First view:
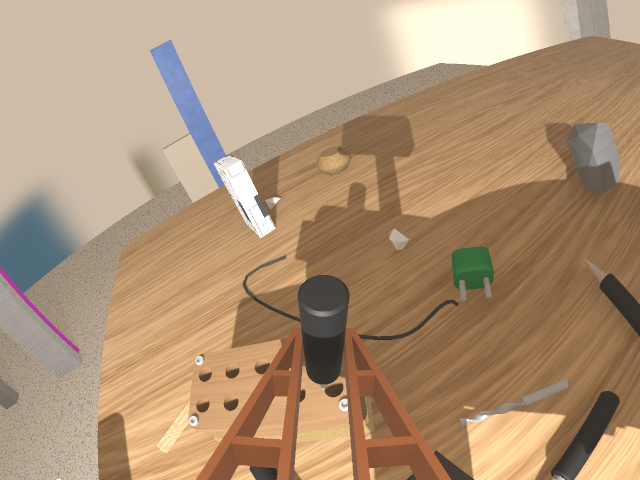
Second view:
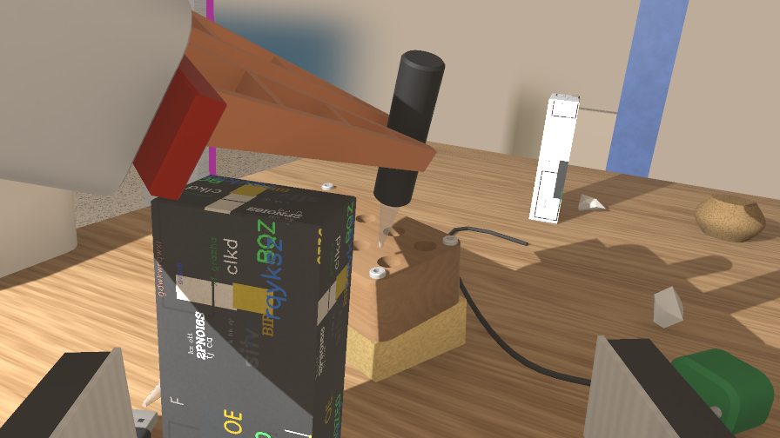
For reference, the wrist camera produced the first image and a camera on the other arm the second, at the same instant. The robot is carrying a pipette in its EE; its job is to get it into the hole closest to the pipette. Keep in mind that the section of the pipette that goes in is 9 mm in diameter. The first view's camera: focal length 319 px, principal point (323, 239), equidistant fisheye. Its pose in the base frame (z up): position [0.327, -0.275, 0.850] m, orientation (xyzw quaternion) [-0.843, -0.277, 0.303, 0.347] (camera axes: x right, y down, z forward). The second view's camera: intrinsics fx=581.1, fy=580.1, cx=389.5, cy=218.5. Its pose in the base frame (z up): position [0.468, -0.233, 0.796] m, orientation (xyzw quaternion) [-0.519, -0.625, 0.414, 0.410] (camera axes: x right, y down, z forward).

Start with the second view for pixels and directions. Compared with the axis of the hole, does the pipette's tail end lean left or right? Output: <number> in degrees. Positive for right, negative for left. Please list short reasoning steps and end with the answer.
Tip at (380, 246)
50 mm back along its center line: (403, 145)
If it were straight, that would be at (376, 131)
The difference has a component of 26.9 px right
At about 2.64 px/mm, that's 26.9 / 2.64 = 10.2 mm
Its tail end leans asin(10.2 / 50) = 12° that way, so its tip points left
Answer: 12

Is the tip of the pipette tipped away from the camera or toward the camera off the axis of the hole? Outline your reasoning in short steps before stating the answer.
If it were straight, the pipette would be seen about 63° from end-on
It's seen about 50° from end-on
Its tail end leans 63 - 50 = 13° toward the camera, so its tip points away from the camera
Answer: Away

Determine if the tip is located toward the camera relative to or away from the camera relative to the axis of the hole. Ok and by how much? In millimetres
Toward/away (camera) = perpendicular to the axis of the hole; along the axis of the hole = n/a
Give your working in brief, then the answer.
The second view: tip at (380, 246), hole at (389, 261)
The first view: tip at (323, 388), hole at (333, 388)
Let g be the gap along the axis, d the offset away from the second view's camera, and s the offset to the right in the second view
s ≈ -3.5 mm
In the second view it looks 6.6 mm out along the axis: 0.88 g + 0.48 d = 6.6
In the first view it looks 3.5 mm out along the axis: 0.4 g + 0.89 d + 0.22 s = 3.5
Solving: g = 6.5 mm, d = 1.9 mm
Answer: Away, 1.9 mm

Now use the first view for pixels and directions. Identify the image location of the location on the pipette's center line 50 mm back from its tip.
(323, 345)

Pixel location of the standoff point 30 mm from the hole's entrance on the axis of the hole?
(314, 369)

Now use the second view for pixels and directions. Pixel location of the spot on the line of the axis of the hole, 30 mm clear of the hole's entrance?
(387, 196)

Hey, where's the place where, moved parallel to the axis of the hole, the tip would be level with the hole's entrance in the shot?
(381, 259)

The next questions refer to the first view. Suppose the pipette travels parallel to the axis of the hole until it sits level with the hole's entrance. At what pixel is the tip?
(327, 391)

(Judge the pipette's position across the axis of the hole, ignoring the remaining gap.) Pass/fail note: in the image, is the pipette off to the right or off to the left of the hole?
Off to the left

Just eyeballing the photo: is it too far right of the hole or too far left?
It's too far left.
